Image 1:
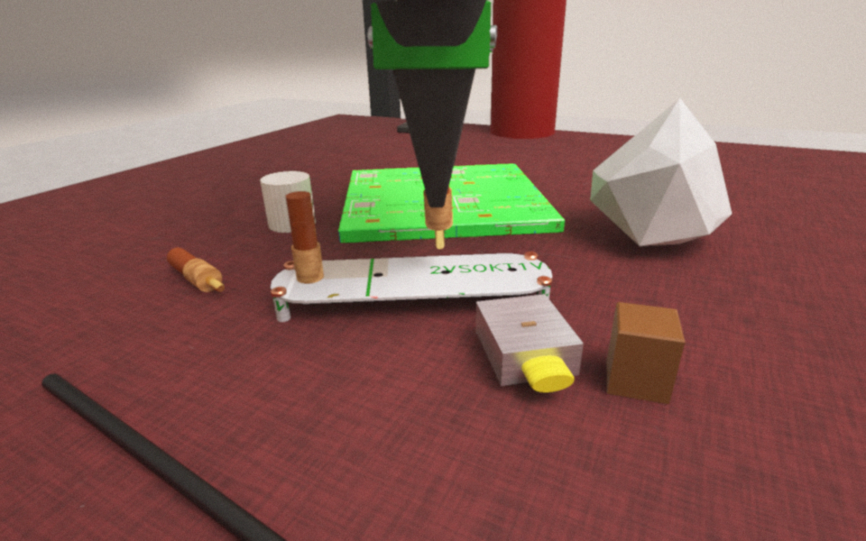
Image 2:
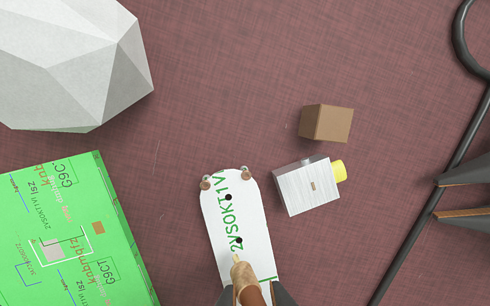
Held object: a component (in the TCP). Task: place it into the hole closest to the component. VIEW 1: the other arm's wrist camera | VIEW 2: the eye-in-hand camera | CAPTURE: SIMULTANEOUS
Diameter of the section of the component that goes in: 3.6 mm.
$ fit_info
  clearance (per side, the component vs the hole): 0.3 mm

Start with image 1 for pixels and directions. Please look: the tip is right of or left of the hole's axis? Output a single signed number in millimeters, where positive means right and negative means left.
-2

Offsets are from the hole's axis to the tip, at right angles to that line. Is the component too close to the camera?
No.

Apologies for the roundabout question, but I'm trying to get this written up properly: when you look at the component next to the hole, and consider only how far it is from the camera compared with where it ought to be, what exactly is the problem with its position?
It's too far from the camera

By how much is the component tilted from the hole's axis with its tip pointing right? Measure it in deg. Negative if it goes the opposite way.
1

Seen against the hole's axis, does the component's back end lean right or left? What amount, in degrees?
Left, 1°

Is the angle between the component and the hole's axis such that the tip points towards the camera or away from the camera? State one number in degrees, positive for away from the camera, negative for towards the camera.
10

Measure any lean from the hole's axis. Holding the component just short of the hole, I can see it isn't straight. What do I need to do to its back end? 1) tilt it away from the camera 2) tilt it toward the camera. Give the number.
1
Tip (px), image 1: (440, 246)
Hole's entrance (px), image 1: (445, 272)
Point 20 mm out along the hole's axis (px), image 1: (445, 226)
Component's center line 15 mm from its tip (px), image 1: (438, 214)
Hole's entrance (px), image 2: (239, 240)
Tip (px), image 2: (235, 256)
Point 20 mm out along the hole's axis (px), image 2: (242, 264)
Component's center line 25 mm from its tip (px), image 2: (249, 294)
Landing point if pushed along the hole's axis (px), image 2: (234, 244)
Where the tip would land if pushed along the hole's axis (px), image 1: (440, 268)

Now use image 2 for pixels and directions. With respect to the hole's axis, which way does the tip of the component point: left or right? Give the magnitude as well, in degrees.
Left, 10°

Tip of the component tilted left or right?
Left
